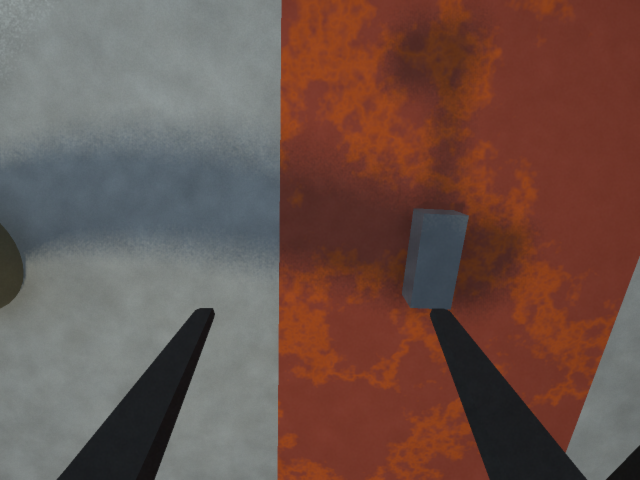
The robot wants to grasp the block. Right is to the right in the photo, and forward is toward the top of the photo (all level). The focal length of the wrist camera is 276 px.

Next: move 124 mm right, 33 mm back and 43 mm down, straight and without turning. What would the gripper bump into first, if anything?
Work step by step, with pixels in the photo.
Path of the gripper's tip: [322, 311] to [531, 325]
Height above the table: 84 mm to 41 mm
Nothing is in the way.
Answer: Nothing

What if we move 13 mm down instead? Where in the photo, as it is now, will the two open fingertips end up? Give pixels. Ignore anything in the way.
[224, 296] and [420, 297]

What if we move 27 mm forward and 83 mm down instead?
[255, 213] and [388, 213]

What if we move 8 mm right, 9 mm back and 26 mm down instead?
[249, 301] and [424, 302]

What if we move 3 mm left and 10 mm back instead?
[210, 331] and [421, 332]

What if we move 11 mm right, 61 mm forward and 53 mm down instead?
[260, 159] and [426, 159]

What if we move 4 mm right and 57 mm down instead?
[255, 263] and [402, 263]

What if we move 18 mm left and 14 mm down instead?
[187, 295] and [381, 296]

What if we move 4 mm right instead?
[223, 310] and [440, 311]
